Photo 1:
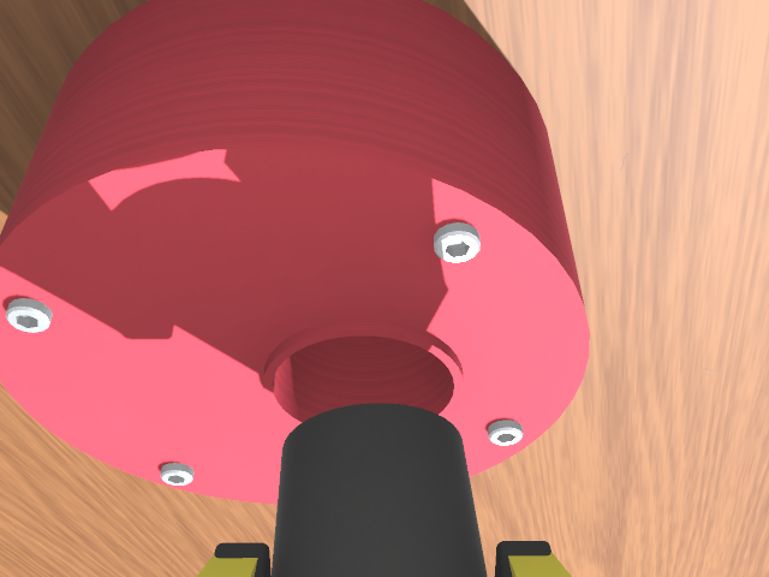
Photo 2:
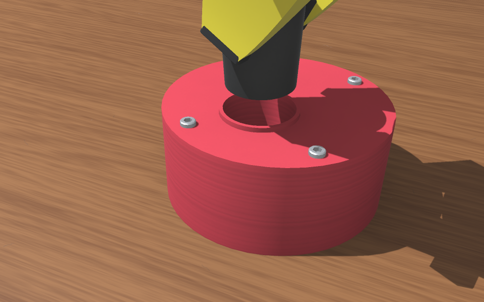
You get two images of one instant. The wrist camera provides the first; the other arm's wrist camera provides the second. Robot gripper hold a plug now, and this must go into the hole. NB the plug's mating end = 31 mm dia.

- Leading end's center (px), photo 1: (372, 451)
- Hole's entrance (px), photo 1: (363, 390)
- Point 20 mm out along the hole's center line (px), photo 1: (362, 497)
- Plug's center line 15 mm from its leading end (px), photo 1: (377, 541)
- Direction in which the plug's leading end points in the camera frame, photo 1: [-0.05, -0.76, 0.65]
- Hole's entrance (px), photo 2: (259, 107)
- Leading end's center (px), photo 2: (260, 82)
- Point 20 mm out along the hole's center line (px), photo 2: (261, 63)
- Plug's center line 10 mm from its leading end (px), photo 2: (261, 59)
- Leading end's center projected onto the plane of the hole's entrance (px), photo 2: (259, 109)
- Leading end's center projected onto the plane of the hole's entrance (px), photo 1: (373, 386)
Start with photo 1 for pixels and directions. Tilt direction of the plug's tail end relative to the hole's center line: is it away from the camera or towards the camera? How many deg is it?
0°
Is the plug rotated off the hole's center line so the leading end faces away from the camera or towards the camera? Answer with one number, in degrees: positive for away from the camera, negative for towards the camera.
0
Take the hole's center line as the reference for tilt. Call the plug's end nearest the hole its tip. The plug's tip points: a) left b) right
a
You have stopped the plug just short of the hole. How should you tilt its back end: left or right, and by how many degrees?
Left, 3°
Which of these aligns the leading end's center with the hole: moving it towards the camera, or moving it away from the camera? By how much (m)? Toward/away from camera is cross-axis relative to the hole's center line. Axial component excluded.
Away, 0.0011 m
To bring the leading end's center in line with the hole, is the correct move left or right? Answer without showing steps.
Left
